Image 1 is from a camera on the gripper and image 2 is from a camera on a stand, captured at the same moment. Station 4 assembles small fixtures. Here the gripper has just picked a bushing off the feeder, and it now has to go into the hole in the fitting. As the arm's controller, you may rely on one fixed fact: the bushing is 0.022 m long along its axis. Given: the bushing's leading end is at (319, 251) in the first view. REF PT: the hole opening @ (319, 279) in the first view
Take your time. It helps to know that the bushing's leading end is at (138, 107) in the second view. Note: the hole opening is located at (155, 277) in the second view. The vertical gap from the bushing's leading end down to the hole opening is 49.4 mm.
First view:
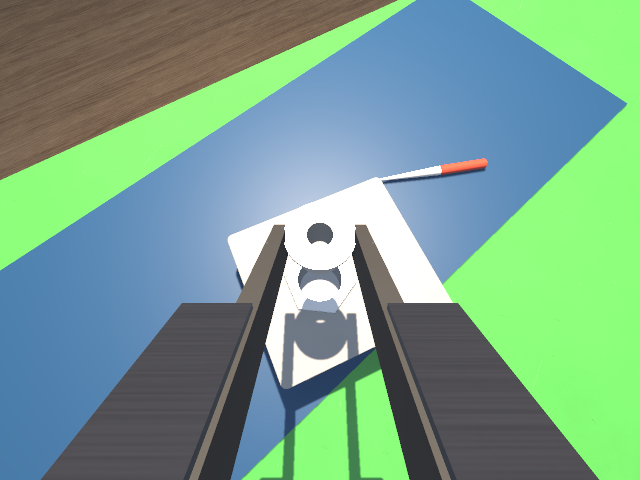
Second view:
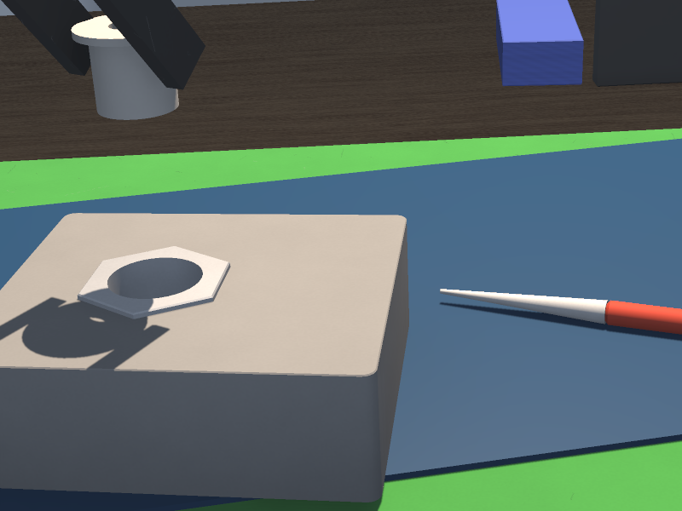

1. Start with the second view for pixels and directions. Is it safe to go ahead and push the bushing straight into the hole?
Yes. It's lined up and straight, so guide it straight in.

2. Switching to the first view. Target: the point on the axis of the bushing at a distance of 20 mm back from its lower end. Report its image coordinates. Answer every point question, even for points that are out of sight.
(319, 236)

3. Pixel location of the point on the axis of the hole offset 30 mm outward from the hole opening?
(319, 266)

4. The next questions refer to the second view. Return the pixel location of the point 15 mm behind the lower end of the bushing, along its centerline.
(131, 51)

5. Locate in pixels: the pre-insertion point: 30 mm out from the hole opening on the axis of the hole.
(142, 177)

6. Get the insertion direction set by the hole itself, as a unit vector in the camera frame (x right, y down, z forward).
[0.05, 0.91, 0.42]

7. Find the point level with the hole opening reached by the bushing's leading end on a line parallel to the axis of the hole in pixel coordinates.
(158, 275)

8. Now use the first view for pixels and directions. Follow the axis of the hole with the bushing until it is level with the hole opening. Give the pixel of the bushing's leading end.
(319, 276)
